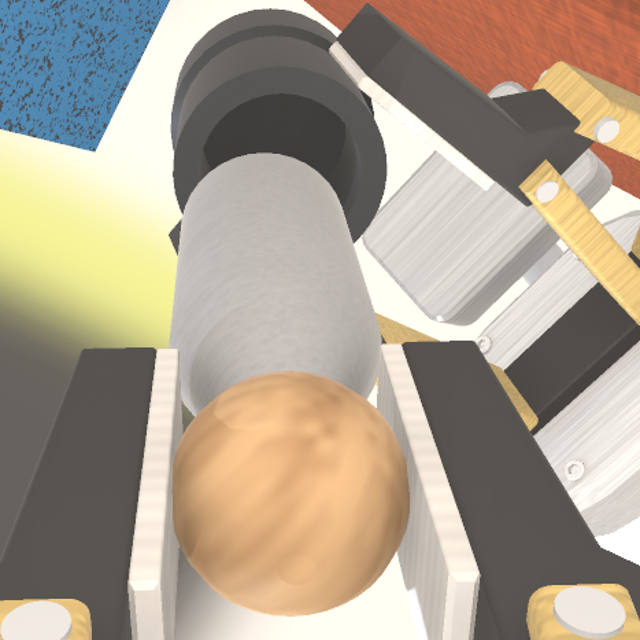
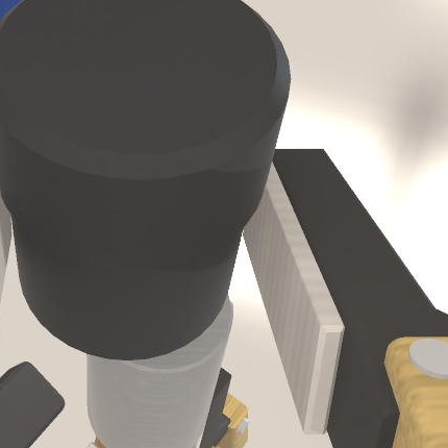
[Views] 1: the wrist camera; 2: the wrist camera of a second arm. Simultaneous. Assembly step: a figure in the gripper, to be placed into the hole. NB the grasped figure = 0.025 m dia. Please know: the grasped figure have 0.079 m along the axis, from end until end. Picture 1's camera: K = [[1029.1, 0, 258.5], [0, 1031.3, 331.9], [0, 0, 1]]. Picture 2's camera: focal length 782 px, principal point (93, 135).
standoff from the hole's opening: 10.3 mm
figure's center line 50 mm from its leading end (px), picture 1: (279, 395)
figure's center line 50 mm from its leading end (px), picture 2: (144, 421)
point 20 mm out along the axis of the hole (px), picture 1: (287, 218)
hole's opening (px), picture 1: (280, 174)
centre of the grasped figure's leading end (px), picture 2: (159, 302)
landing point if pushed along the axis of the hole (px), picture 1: (260, 208)

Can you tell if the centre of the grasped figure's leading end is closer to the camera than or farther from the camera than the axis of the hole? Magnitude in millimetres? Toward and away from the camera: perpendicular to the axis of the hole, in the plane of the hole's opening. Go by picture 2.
closer, 0.6 mm

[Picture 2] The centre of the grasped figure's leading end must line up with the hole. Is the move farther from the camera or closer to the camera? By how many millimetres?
farther, 0.6 mm

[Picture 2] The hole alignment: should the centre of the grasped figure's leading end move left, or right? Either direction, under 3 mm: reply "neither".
left

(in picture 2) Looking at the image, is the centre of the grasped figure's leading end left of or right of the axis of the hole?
right
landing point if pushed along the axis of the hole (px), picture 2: (163, 269)
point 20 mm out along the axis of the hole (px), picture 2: (121, 324)
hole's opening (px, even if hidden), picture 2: (124, 262)
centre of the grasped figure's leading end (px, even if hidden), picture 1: (263, 231)

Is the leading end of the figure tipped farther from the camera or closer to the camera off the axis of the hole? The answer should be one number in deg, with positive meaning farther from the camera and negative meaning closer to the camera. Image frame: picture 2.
-0.2

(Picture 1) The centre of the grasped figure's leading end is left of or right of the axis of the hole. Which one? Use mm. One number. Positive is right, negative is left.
-3.8
